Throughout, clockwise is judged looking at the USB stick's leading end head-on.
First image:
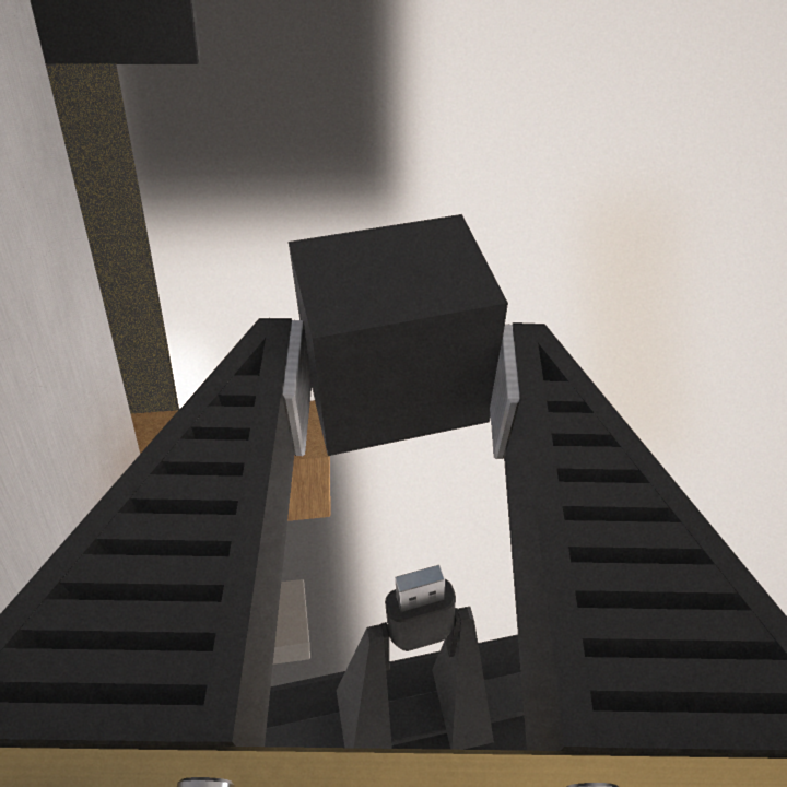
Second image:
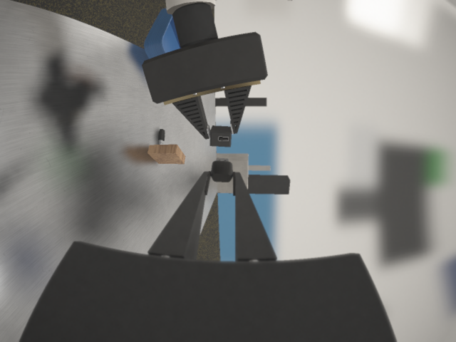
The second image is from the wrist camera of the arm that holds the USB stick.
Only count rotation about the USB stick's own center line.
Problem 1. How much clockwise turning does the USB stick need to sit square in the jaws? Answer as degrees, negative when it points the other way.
4
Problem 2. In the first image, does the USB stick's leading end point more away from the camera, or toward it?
toward
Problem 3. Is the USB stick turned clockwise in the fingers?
no
